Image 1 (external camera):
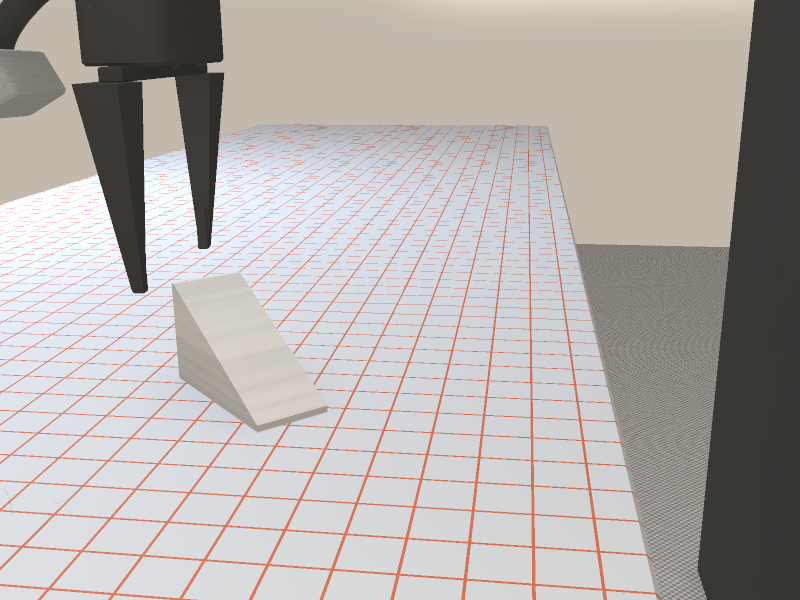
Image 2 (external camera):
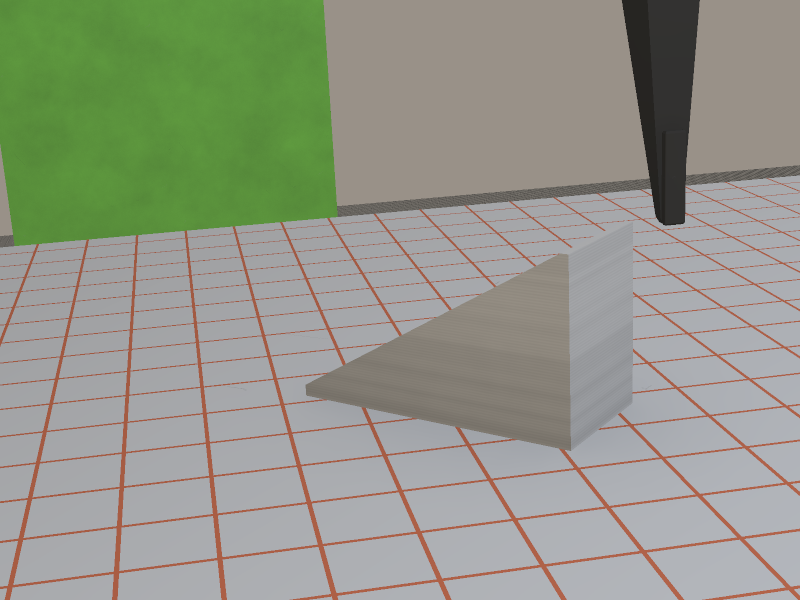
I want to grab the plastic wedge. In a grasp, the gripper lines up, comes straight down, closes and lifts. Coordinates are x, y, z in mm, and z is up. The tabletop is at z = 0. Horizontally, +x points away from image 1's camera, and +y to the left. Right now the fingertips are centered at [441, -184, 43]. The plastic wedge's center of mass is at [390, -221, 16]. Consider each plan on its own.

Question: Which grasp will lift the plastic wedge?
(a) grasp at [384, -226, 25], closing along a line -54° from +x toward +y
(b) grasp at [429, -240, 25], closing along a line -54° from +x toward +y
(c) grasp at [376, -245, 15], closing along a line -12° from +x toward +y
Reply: (a)

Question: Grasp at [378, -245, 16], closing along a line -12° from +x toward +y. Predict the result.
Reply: It slips out of the fingers as they lift.

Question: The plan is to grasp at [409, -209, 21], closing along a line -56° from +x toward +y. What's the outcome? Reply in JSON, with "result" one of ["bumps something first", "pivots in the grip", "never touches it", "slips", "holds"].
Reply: {"result": "holds"}

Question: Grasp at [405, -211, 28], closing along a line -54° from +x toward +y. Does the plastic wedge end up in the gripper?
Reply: Yes.

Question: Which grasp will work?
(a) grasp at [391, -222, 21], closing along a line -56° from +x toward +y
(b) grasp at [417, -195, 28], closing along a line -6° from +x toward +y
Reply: (a)

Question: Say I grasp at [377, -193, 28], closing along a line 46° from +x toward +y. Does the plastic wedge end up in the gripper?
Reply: No.

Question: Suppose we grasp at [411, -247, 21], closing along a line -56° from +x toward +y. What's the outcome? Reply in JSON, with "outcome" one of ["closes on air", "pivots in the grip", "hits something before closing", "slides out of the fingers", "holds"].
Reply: {"outcome": "hits something before closing"}

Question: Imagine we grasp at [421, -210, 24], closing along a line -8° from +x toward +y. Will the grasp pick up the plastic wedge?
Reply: No.

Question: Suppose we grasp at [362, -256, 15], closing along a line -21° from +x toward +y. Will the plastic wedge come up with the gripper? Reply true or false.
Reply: false

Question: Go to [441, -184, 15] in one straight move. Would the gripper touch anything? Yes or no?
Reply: No

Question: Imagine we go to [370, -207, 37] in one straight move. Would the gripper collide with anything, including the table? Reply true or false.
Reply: true

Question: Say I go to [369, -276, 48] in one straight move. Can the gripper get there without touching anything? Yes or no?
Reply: Yes
